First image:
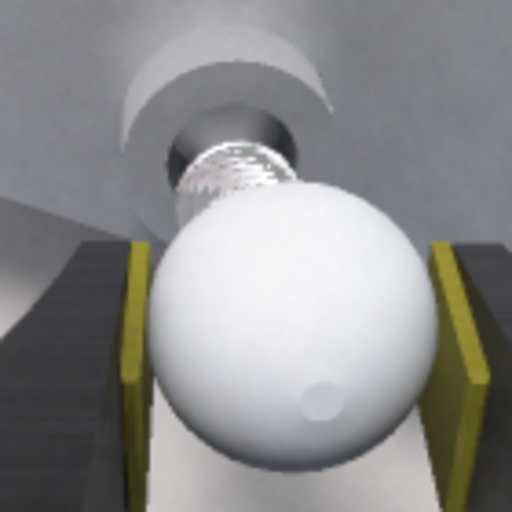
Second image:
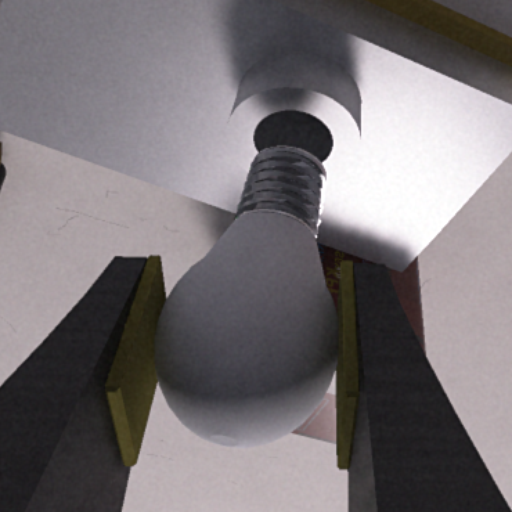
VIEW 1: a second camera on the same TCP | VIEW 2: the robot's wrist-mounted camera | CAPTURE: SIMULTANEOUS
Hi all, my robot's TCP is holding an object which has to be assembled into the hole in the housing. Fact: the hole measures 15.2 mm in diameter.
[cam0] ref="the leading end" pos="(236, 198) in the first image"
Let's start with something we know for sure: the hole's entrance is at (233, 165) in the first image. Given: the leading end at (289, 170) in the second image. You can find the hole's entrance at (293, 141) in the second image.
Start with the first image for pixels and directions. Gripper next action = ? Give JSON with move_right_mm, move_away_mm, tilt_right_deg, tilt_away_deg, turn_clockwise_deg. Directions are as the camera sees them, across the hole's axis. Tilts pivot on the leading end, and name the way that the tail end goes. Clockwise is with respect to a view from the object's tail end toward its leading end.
{"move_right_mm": 0.2, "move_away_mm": -0.1, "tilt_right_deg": -5, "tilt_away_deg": 5, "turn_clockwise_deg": 0}
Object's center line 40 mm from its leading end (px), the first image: (316, 387)
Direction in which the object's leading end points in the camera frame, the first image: [-0.12, -0.42, 0.90]
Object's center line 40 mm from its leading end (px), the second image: (228, 421)
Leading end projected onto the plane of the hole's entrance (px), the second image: (294, 140)
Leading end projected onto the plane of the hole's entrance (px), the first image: (231, 167)
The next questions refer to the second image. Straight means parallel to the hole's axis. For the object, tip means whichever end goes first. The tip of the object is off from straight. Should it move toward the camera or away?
away
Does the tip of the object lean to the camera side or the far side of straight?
It leans to the camera side, by 6°.
